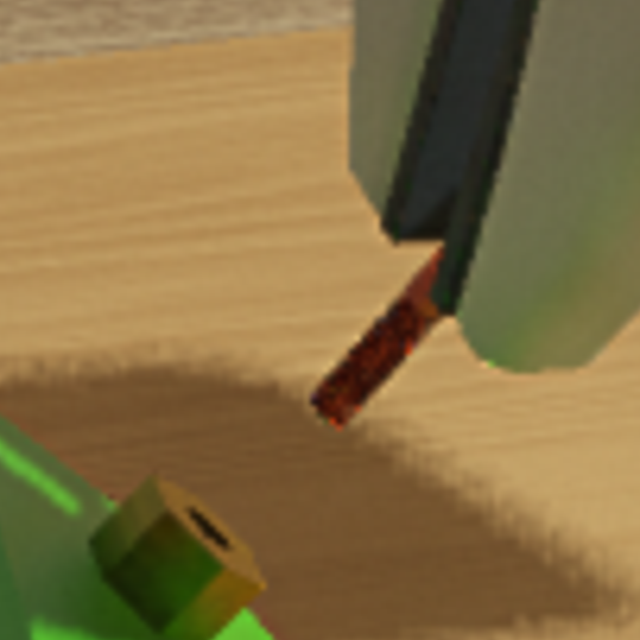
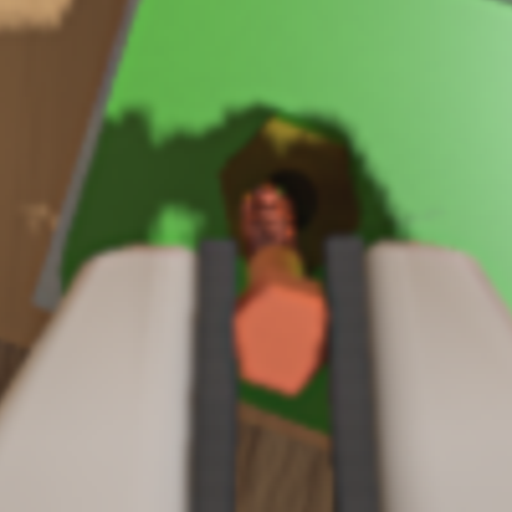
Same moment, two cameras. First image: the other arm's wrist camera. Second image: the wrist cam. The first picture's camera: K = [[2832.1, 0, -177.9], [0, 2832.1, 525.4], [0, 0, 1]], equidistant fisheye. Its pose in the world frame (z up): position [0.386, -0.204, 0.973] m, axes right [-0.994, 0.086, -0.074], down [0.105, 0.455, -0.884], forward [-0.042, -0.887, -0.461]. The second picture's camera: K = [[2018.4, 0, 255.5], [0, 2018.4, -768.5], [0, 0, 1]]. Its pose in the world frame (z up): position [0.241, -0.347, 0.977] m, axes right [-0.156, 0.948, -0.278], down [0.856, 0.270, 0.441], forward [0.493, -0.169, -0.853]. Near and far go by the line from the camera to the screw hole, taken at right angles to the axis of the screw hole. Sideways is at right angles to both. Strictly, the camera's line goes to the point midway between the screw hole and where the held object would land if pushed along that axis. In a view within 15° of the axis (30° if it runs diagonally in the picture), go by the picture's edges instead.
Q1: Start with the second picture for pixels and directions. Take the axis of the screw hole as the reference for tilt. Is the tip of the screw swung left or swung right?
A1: It's swung left.
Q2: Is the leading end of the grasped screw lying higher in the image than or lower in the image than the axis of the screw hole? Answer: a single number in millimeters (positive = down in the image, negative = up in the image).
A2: -1
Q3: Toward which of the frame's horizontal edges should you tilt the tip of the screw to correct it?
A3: Toward the bottom edge
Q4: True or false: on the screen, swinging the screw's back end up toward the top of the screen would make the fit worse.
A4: False
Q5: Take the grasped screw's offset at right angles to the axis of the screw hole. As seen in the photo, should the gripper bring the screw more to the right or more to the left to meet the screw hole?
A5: It should bring it more to the right.
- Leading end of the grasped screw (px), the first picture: (327, 411)
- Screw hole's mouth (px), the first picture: (209, 529)
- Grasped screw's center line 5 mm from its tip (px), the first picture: (380, 351)
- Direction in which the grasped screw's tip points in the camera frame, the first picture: [-0.55, 0.68, 0.49]
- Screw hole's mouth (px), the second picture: (288, 200)
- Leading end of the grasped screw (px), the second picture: (266, 212)
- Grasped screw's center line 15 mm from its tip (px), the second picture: (280, 319)
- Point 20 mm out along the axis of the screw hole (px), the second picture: (263, 259)
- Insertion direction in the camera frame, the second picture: [0.09, 0.29, 0.95]
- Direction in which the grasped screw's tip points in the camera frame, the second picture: [-0.04, 0.11, 0.99]
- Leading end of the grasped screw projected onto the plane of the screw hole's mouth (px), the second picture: (279, 186)
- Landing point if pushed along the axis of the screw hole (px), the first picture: (212, 528)
